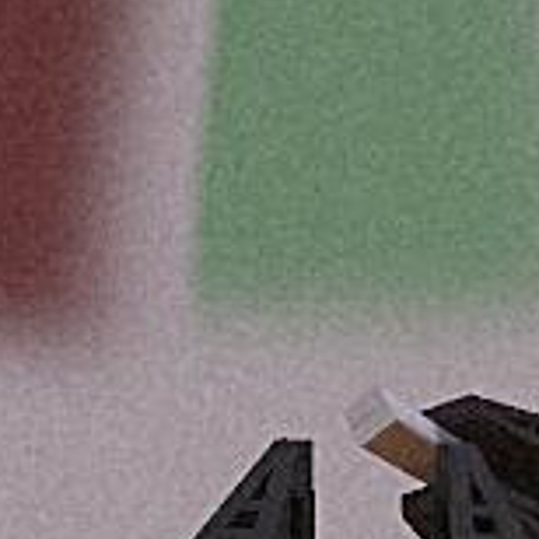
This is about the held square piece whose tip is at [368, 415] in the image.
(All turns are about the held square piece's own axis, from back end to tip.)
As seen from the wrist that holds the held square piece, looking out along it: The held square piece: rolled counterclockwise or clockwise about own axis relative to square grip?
clockwise
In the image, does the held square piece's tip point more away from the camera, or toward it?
toward
